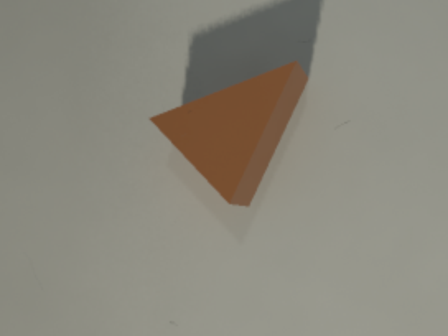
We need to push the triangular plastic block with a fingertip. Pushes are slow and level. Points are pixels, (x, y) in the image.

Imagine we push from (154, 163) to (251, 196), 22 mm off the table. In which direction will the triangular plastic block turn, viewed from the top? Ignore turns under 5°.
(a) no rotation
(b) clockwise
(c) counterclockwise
c
